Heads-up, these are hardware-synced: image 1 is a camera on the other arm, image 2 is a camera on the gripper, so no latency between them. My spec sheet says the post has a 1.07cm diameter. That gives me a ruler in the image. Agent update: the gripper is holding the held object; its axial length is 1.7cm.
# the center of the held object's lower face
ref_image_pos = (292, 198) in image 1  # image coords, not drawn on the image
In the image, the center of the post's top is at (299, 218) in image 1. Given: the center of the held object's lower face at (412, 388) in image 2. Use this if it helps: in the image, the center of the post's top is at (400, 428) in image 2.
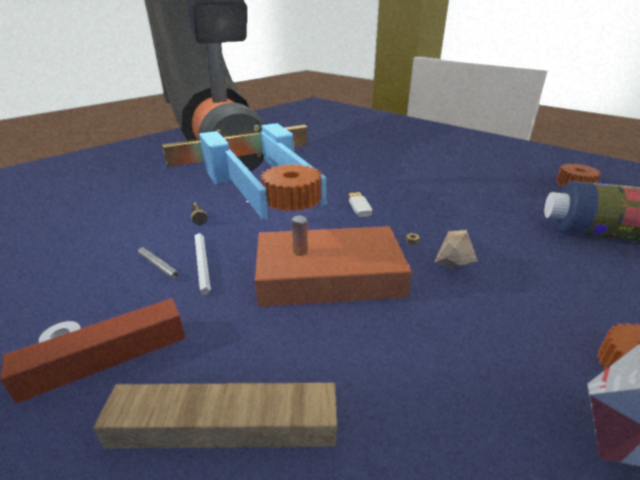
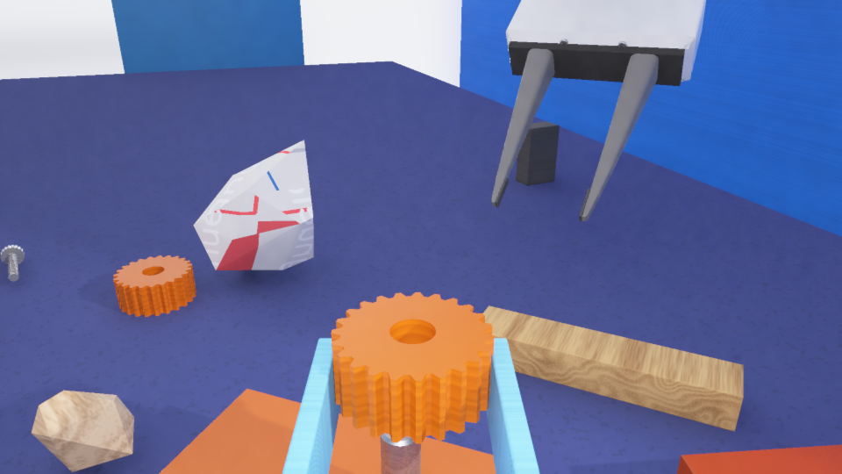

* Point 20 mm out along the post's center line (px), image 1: (298, 191)
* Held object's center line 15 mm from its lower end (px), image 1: (291, 177)
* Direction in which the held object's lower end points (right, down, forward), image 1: [0.00, 0.85, 0.52]
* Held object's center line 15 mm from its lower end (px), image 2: (412, 336)
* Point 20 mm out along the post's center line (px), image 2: (399, 364)
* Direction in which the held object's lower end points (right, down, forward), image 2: [0.00, 0.92, 0.39]
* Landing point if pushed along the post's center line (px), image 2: (413, 435)
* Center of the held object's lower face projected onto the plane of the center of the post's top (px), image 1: (293, 218)
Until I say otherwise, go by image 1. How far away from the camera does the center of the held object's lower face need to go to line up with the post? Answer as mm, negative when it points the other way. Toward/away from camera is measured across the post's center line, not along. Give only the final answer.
-1.1
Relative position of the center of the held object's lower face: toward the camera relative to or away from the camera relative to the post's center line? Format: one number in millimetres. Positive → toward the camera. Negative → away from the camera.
-1.1
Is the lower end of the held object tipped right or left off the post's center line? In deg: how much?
0°
